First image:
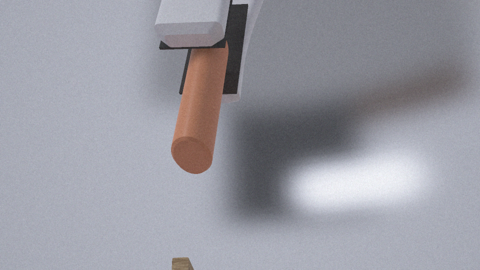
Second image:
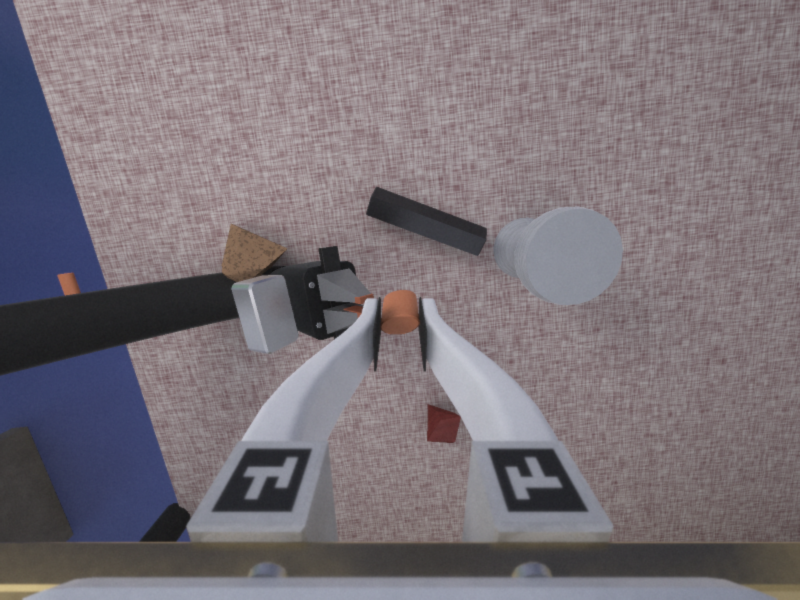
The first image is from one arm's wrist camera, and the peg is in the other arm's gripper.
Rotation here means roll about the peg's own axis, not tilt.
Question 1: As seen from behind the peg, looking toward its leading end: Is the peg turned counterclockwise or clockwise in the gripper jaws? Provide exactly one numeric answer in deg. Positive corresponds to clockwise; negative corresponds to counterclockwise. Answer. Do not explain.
-9
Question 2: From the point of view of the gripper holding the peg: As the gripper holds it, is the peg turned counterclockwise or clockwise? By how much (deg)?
counterclockwise, 9°
